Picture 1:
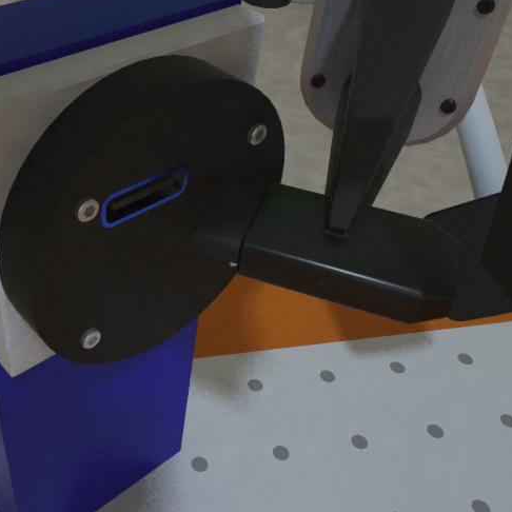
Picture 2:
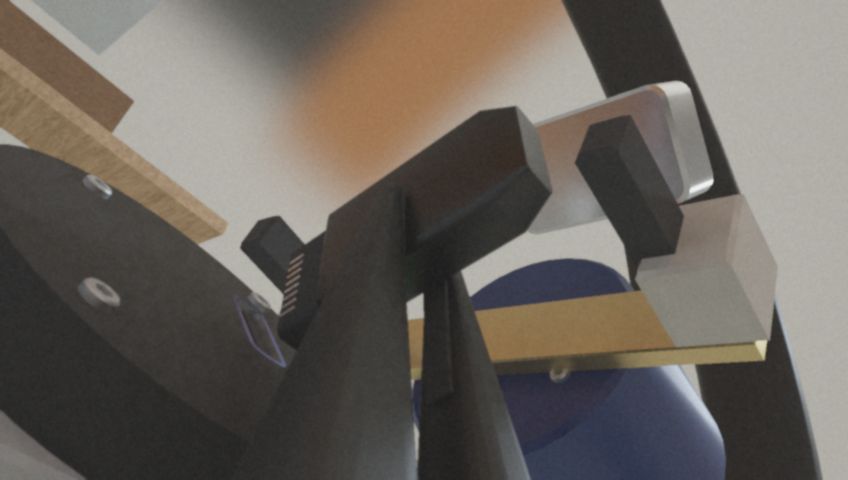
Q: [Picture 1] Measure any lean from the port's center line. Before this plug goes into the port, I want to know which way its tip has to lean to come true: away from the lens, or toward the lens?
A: Away from the lens
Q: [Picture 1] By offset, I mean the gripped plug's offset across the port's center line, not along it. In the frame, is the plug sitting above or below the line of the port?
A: Above
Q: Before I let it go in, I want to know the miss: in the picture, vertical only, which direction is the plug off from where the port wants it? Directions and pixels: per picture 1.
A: Up
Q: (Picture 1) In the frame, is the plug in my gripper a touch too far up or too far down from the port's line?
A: up
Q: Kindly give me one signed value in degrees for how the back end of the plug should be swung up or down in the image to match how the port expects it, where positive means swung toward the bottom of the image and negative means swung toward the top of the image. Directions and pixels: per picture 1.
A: +21°
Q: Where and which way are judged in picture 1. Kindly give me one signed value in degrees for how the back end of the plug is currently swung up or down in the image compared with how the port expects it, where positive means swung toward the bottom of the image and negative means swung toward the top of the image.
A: -21°
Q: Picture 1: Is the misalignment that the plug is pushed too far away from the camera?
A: Yes
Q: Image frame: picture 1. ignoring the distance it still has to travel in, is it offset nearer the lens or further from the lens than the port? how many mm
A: further from the lens, 7.9 mm
